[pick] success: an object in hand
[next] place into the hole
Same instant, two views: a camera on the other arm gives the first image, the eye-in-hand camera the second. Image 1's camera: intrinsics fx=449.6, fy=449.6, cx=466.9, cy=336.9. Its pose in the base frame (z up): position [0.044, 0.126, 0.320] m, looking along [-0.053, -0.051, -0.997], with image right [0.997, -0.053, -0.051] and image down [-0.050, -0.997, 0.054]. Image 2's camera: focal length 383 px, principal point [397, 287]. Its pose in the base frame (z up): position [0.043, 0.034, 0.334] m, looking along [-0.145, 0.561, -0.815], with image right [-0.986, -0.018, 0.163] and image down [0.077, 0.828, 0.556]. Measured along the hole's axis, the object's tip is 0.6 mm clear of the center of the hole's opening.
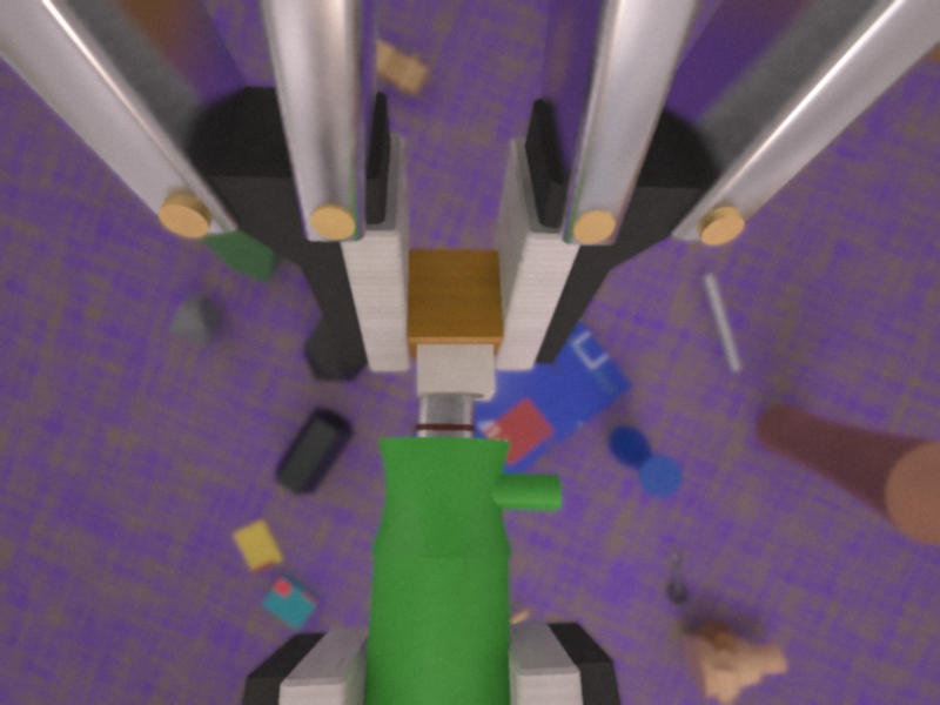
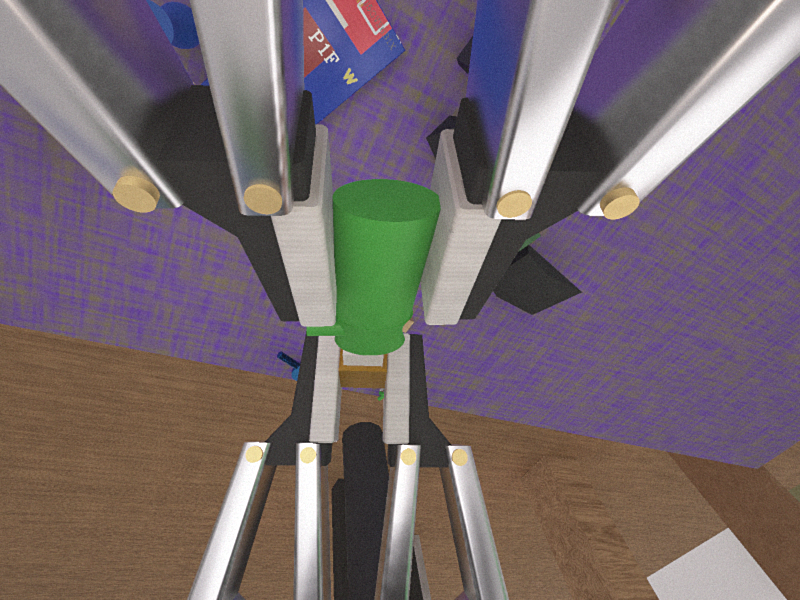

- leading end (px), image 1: [446, 398]
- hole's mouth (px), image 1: [455, 396]
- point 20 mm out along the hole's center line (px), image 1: [458, 532]
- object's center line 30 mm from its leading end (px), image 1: [439, 620]
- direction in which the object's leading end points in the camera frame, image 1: [0.01, -0.94, 0.33]
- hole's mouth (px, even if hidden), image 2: [363, 343]
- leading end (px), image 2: [368, 348]
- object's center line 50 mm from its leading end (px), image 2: [383, 235]
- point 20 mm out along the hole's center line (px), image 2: [364, 309]
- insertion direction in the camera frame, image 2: [-0.08, 0.56, 0.82]
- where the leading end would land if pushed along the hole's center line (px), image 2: [368, 349]
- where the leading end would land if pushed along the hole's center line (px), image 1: [445, 394]

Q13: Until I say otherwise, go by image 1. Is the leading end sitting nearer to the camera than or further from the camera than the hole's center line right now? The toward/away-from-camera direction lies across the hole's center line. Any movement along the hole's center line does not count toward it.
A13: nearer

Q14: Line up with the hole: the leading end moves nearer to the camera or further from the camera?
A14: further

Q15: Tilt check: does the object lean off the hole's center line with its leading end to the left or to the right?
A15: right

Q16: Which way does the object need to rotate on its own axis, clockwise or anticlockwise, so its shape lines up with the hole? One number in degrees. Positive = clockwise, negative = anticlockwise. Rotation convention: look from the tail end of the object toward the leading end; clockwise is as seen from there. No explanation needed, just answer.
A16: 3

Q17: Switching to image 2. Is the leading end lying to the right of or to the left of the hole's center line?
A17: right

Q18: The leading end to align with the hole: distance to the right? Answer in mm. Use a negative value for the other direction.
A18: -2
